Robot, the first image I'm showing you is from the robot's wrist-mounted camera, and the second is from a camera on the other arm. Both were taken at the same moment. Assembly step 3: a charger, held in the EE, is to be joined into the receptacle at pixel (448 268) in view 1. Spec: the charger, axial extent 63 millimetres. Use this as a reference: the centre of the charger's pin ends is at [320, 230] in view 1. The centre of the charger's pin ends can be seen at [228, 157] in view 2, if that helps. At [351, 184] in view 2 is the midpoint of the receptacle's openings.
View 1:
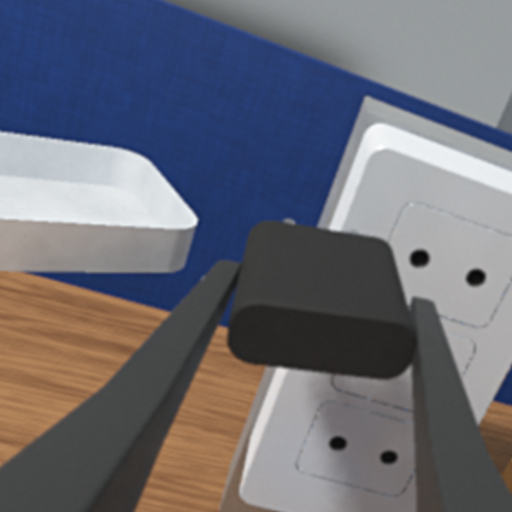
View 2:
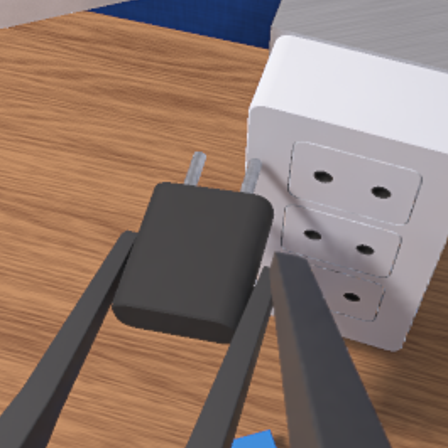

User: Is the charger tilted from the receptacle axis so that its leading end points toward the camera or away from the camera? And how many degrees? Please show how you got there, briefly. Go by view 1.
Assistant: Leading end at [320, 230]
50 mm back along its center line: [322, 313]
If it were straight, that would be at [310, 310]
The difference has a component of 4.2 px away from the camera
At about 3.95 px/mm, that's 4.2 / 3.95 = 1.1 mm
Its tail end leans asin(1.1 / 50) = 1° that way, so its leading end points toward the camera
So: toward, 1°
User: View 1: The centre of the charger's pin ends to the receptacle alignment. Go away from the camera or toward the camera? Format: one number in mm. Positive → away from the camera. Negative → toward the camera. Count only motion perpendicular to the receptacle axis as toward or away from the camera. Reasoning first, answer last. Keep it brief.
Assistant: View 1: leading end at [320, 230], receptacle at [448, 268]
View 2: leading end at [228, 157], receptacle at [351, 184]
Let g be the gap along the axis, d the offset away from view 1's camera, and s the offset to the right in view 1
s ≈ -36.7 mm
In view 1 it looks -22.2 mm out along the axis: 0.44 g + 0.88 d + 0.19 s = -22.2
In view 2 it looks 3.0 mm out along the axis: 0.83 g + 0.48 d - 0.28 s = 3.0
Solving: g = 1.7 mm, d = -18.2 mm
So: 18.2
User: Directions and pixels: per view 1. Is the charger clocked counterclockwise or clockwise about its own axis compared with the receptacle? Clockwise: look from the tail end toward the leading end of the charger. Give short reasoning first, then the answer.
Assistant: Across its leading end, its midline runs from [280, 224] to [358, 236]
Matched to the receptacle, that would run from [282, 218] to [357, 242]
So it's rolled about 9° counterclockwise
So: counterclockwise
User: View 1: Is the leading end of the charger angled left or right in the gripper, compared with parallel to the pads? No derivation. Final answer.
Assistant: left
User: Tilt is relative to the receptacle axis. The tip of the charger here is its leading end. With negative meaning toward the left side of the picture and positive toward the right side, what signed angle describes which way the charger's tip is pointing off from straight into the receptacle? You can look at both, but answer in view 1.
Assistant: -3°
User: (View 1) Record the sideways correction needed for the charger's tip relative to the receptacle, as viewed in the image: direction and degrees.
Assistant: Right, 3°
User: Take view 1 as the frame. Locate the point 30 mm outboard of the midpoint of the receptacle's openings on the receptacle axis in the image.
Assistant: [463, 315]
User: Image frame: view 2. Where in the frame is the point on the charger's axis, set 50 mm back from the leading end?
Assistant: [185, 288]
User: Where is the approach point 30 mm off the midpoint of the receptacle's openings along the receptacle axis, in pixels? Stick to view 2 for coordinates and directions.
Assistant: [328, 262]
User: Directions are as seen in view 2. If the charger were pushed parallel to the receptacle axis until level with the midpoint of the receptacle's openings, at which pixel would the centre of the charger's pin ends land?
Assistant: [229, 153]
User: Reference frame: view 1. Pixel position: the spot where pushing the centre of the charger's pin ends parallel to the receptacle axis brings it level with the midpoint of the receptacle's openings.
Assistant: [320, 228]
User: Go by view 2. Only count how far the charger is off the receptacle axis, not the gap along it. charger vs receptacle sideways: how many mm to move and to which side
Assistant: 40.6 mm, right
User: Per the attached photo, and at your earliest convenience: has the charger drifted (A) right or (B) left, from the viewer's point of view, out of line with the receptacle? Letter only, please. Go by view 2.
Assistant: B
